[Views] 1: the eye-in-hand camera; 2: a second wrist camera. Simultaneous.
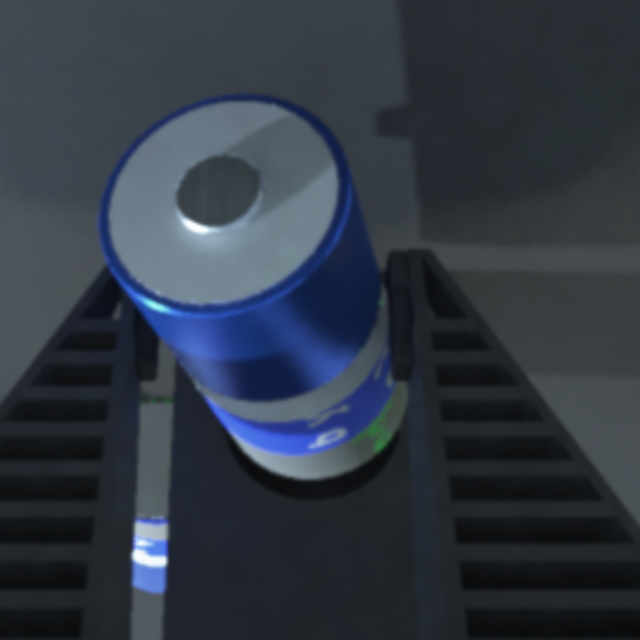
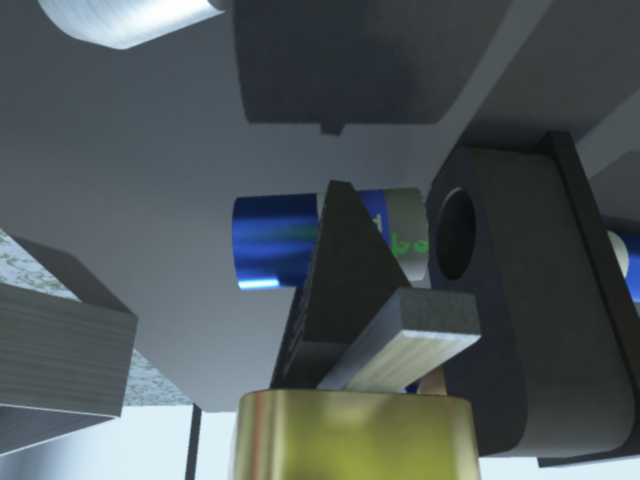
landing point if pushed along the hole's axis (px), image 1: (315,420)
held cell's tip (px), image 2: (418,233)
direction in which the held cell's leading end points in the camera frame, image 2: [1.00, -0.06, 0.01]
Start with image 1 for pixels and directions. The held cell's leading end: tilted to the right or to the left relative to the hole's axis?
right
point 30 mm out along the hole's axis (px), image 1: (311,318)
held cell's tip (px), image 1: (315,389)
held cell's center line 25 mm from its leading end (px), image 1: (276,309)
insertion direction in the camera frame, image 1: [0.03, 0.48, 0.88]
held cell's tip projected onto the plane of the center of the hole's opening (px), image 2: (454,236)
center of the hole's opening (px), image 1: (312,414)
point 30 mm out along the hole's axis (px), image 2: (351,227)
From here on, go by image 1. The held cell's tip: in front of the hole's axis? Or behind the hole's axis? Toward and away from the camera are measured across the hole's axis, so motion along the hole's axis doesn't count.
in front
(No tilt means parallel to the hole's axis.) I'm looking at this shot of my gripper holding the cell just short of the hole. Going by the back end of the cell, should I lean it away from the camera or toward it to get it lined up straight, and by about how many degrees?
Away from the camera, 2°
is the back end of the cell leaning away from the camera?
no
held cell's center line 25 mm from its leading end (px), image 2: (329,238)
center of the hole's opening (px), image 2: (453,234)
